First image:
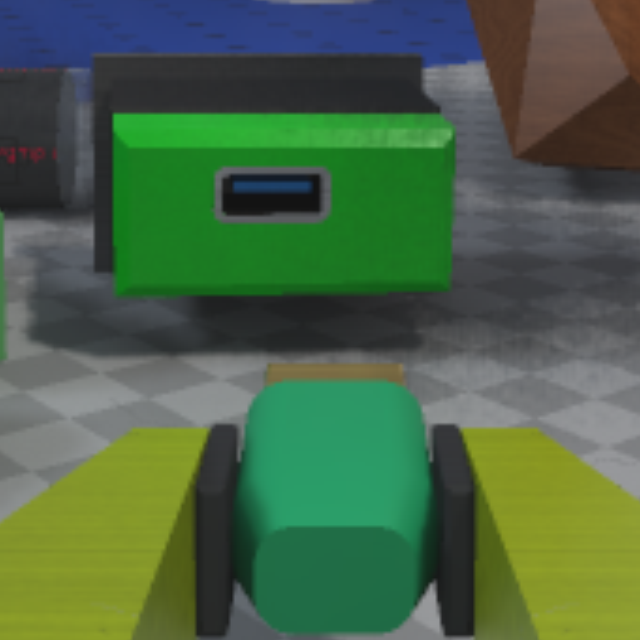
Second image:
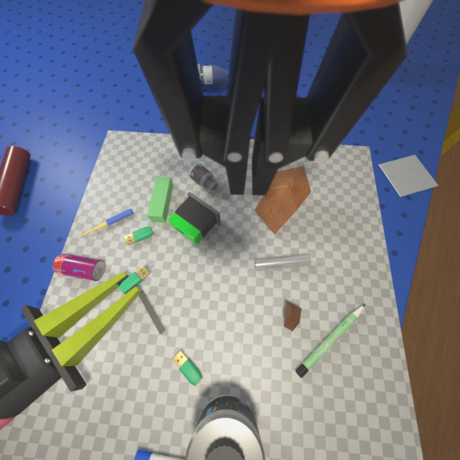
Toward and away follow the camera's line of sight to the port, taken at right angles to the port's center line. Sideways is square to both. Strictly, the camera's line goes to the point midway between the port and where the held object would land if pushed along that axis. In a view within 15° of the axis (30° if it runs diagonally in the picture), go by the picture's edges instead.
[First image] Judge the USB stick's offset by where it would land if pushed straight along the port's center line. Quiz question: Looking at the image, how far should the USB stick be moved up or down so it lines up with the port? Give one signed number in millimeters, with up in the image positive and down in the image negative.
+3 mm

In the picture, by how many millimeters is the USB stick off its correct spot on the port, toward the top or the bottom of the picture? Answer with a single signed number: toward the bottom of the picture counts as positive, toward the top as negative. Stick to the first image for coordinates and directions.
+3 mm

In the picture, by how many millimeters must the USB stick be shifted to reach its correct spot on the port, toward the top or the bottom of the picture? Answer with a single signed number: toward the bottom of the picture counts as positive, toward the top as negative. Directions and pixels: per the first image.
-3 mm

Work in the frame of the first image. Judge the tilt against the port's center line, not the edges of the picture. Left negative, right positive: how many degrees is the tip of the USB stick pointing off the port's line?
8°

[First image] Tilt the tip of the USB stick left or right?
Left

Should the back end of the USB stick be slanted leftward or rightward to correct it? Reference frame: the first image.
It should be slanted rightward.
